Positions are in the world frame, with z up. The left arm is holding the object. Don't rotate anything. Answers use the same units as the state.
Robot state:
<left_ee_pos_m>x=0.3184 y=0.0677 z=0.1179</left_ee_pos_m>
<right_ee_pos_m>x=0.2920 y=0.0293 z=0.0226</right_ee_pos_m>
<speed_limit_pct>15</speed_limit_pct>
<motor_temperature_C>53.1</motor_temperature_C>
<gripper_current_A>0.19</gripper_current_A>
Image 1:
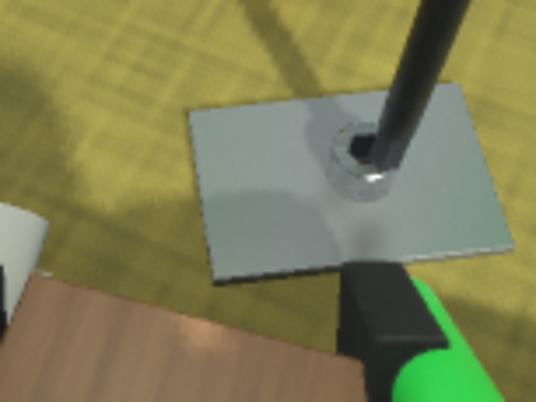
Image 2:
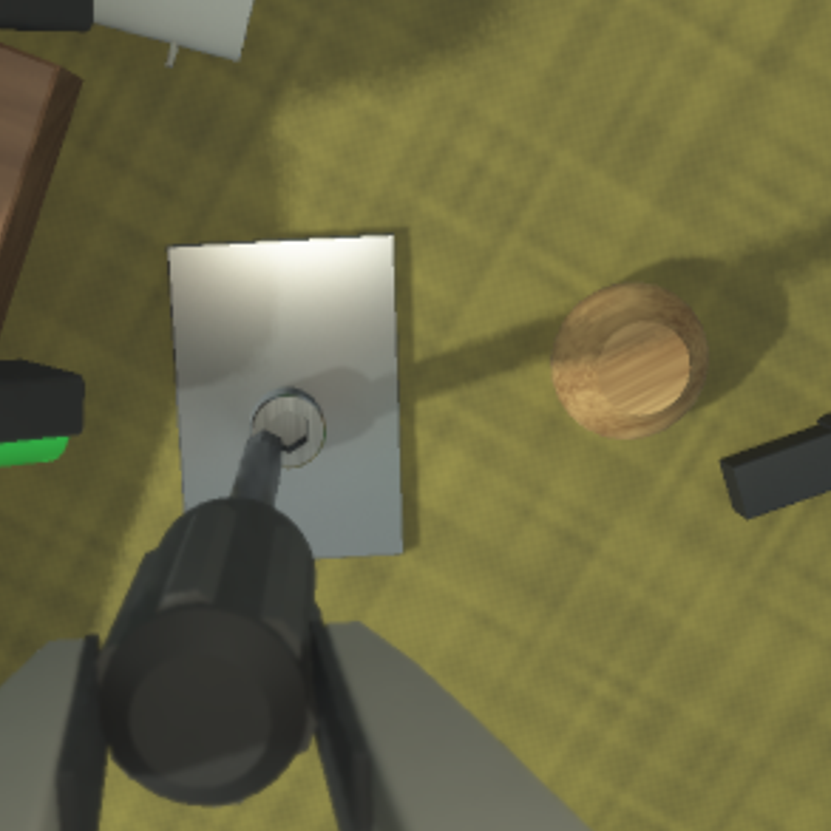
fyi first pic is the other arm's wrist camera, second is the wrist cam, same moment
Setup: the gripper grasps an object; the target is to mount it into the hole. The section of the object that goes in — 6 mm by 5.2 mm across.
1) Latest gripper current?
0.19 A
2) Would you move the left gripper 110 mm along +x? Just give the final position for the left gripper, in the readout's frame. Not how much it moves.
x=0.4284 y=0.0677 z=0.1179
